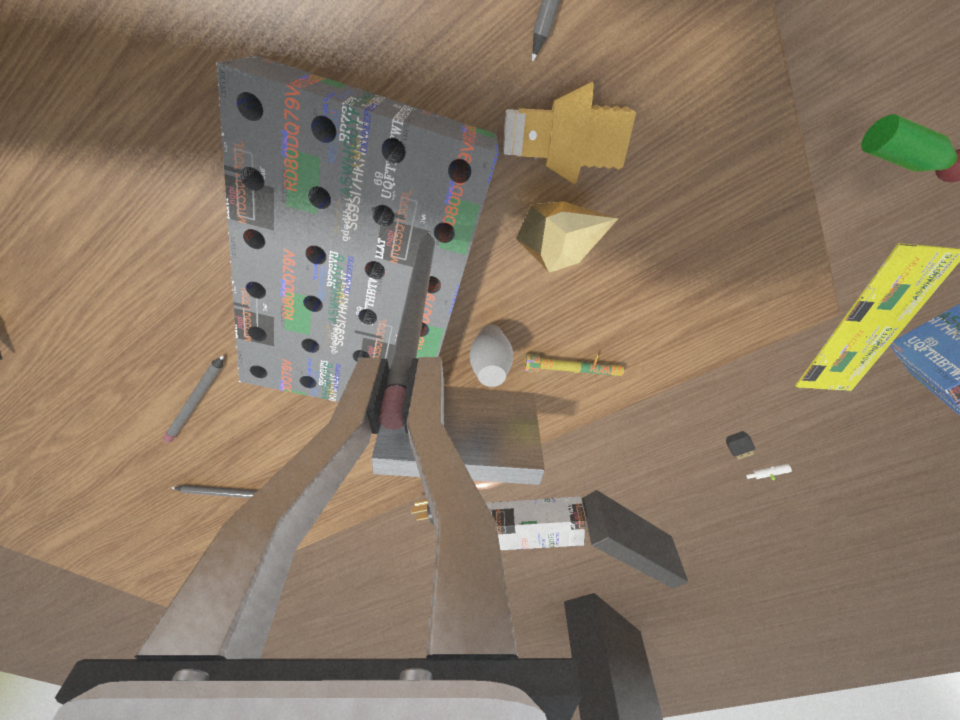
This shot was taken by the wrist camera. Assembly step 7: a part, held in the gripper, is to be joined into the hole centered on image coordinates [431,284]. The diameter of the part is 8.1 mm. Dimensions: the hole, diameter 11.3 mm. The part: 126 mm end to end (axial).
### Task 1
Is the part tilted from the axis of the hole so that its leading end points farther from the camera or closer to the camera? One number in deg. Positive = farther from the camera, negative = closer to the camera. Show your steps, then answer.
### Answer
Leading end at x=428, y=233
50 mm back along its center line: x=418, y=285
If it were straight, that would be at x=417, y=279
The difference has a component of 5.4 px farther from the camera
At about 2.07 px/mm, that's 5.4 / 2.07 = 2.6 mm
Its tail end leans asin(2.6 / 50) = 3° that way, so its leading end points closer to the camera
Answer: -3

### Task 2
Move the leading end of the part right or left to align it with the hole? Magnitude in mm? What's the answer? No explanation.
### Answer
6.8 mm right

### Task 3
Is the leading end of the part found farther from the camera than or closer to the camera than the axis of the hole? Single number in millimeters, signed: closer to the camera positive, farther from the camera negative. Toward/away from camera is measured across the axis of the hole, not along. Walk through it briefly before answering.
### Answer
Leading end at x=428, y=233, hole at x=431, y=284
Gap along the axis ≈ 5.2 mm
Pushed straight in, it lands at x=429, y=229
Its miss has a component of 53.7 px closer to the camera
Scale that way ≈ 1.68 px/mm
Offset = 53.7 / 1.68 = 32.0 mm
Answer: 32.0

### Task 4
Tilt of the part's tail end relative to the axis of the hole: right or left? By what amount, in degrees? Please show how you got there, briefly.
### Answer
Leading end at x=428, y=233
50 mm back along its center line: x=418, y=285
If it were straight, that would be at x=417, y=279
The difference has a component of 2.0 px right
At about 2.39 px/mm, that's 2.0 / 2.39 = 0.8 mm
Its tail end leans asin(0.8 / 50) = 1° that way, so its leading end points left
Answer: 1° right
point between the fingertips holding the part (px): x=401, y=368
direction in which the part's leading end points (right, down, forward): [0.00, -0.66, 0.75]
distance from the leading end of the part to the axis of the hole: 32.7 mm
